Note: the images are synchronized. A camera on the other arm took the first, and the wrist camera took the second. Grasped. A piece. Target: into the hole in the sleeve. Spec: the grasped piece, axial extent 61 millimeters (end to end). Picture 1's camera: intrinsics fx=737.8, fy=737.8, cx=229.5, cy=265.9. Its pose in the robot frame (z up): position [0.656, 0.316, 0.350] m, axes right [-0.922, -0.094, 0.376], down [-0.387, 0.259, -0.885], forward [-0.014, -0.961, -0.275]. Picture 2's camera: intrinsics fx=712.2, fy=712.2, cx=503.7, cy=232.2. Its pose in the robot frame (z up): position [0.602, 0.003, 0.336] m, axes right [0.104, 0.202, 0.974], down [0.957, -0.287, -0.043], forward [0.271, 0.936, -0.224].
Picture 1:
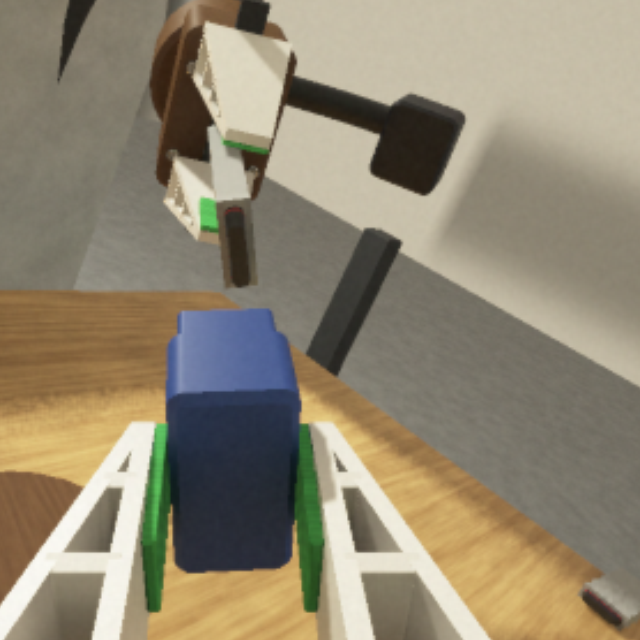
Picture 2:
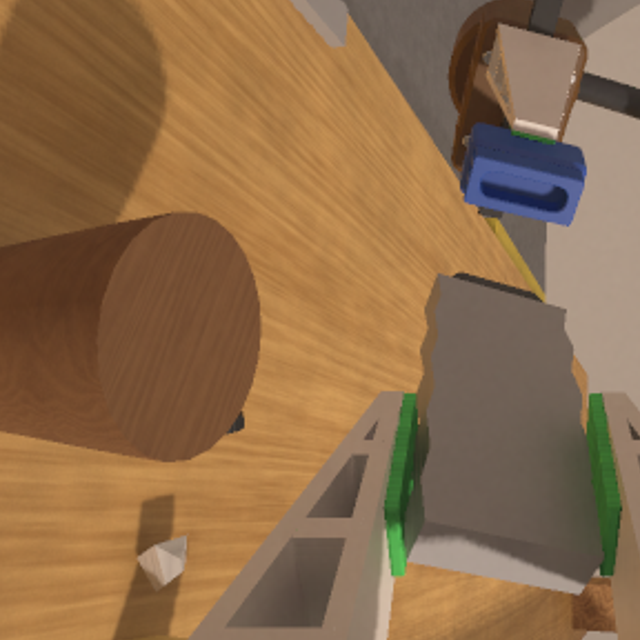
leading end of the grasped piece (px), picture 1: x=239, y=257
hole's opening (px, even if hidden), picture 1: x=225, y=388
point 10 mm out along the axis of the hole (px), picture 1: x=222, y=354
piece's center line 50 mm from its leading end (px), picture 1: x=227, y=175
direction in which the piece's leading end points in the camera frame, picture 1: [0.06, 0.52, -0.85]
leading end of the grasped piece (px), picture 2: x=494, y=290
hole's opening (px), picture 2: x=523, y=192
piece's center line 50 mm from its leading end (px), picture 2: x=503, y=488
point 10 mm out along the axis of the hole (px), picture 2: x=524, y=208
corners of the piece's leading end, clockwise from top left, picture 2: x=455, y=270, x=539, y=293, x=532, y=309, x=449, y=286
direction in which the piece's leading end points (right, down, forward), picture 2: [-0.04, -0.50, 0.86]
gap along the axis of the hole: 64 mm
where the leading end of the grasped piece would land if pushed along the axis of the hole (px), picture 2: x=497, y=164
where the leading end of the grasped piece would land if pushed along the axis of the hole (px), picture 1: x=263, y=429
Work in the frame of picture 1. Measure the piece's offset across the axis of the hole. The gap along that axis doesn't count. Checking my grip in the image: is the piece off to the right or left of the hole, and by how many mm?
Right, 6 mm
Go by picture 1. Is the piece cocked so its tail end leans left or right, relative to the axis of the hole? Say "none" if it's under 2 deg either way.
none
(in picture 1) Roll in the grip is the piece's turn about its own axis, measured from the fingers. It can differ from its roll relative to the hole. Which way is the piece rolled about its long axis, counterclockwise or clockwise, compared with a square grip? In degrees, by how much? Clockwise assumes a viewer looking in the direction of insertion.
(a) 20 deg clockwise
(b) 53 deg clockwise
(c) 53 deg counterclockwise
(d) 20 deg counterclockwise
a
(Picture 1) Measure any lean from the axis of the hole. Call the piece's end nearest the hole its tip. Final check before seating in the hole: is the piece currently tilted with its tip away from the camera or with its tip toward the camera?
It is tilted with its tip 2° away from the camera.
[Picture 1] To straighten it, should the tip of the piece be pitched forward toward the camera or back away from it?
The tip should be pitched forward toward the camera.
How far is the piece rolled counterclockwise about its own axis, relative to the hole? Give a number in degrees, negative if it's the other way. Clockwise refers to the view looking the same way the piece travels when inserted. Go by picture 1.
-5
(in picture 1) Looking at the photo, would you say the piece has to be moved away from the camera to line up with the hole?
No
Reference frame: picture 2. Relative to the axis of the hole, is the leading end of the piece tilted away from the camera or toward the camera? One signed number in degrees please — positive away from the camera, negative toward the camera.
-1
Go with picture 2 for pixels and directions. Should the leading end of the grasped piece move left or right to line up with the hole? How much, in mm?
right, 7 mm
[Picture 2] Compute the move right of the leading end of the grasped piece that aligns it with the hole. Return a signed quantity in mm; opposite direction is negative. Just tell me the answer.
7
